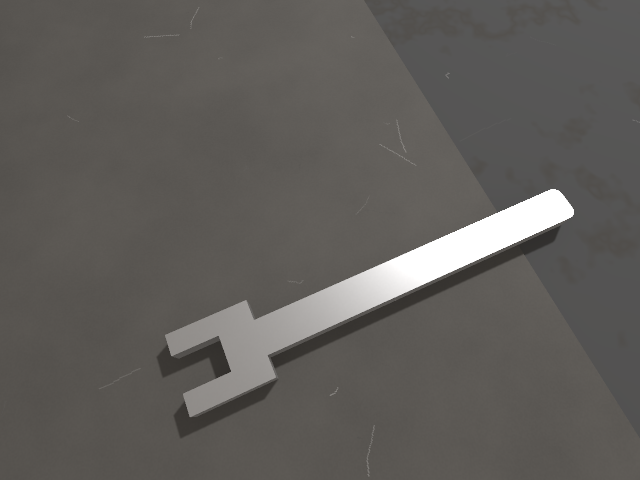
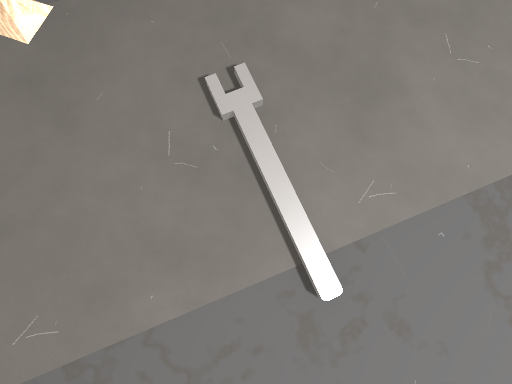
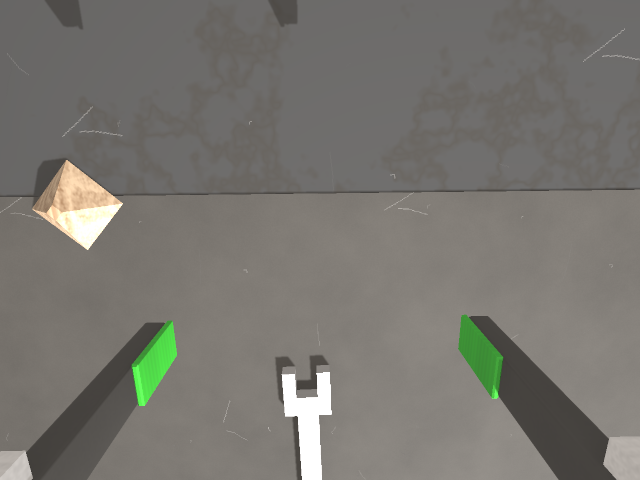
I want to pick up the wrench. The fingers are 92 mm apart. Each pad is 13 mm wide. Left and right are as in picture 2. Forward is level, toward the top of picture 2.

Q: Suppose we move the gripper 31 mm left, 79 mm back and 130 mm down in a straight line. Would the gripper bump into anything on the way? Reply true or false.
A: true
